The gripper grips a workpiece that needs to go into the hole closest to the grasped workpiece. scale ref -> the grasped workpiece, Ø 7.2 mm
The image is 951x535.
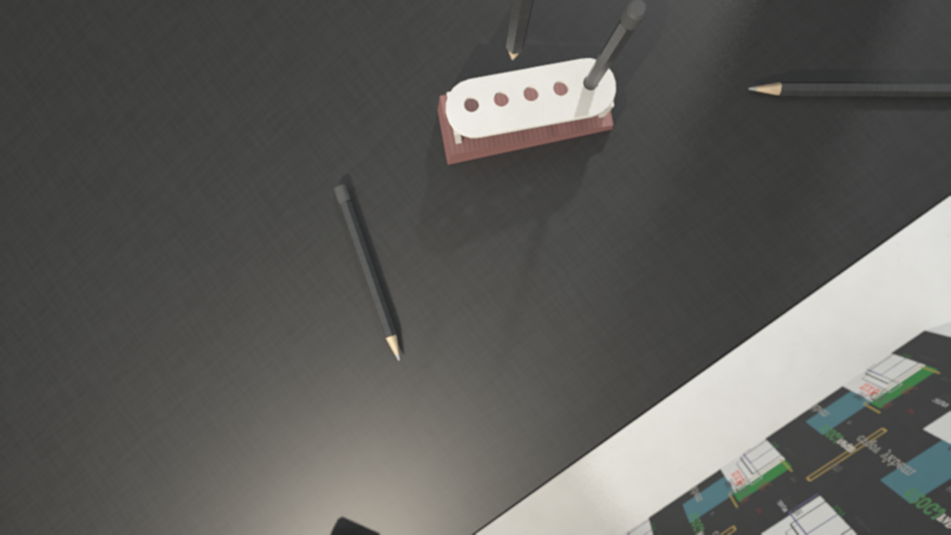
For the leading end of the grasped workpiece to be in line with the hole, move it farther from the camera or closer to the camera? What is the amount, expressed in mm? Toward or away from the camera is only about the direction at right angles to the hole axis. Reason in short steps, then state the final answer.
Leading end at (512, 59), hole at (501, 98)
Gap along the axis ≈ 44.7 mm
Pushed straight in, it lands at (506, 90)
Its miss has a component of 8.8 px farther from the camera
Scale that way ≈ 2.05 px/mm
Offset = 8.8 / 2.05 = 4.3 mm
Answer: closer, 4.3 mm
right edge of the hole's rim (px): (509, 100)
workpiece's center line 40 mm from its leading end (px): (520, 18)
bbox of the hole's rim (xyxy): [493, 91, 509, 106]
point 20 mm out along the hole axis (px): (503, 86)
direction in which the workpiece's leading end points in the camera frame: [0.00, 0.00, 1.00]
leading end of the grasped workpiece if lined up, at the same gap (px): (506, 68)
